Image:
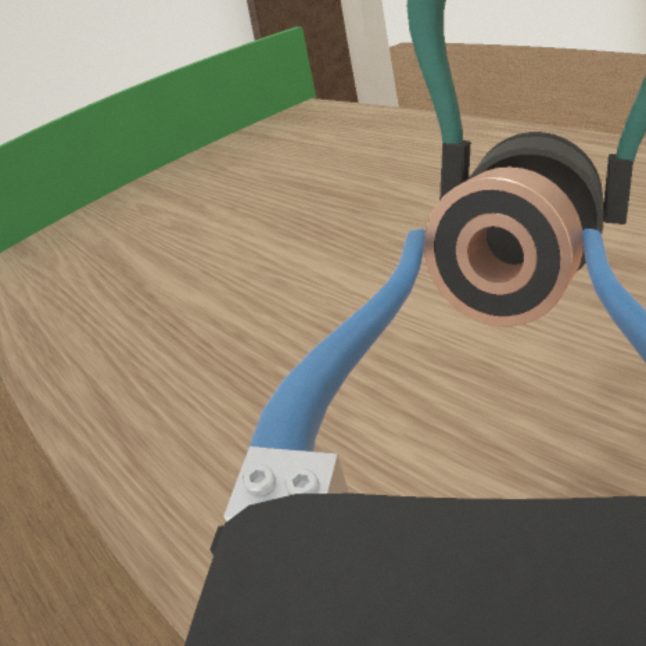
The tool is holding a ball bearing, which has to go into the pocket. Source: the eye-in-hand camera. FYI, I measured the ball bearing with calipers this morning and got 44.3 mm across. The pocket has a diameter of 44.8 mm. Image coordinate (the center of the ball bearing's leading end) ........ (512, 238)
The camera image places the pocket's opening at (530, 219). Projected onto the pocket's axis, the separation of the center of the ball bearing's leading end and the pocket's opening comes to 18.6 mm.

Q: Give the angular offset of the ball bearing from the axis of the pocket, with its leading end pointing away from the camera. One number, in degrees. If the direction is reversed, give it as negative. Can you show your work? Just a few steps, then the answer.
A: Leading end at (512, 238)
10 mm back along its center line: (502, 247)
If it were straight, that would be at (508, 250)
The difference has a component of 0.7 px towards the camera
At about 3.15 px/mm, that's 0.7 / 3.15 = 0.2 mm
Its tail end leans asin(0.2 / 10) = 1° that way, so its leading end points away from the camera
Answer: 1
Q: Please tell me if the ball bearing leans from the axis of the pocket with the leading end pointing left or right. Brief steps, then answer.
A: Leading end at (512, 238)
10 mm back along its center line: (502, 247)
If it were straight, that would be at (508, 250)
The difference has a component of 6.1 px left
At about 3.42 px/mm, that's 6.1 / 3.42 = 1.8 mm
Its tail end leans asin(1.8 / 10) = 10° that way, so its leading end points right
Answer: right
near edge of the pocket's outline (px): (549, 157)
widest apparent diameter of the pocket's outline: 133 px
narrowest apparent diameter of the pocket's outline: 125 px
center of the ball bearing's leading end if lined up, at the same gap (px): (524, 239)
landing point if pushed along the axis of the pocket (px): (519, 218)
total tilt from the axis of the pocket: 10°
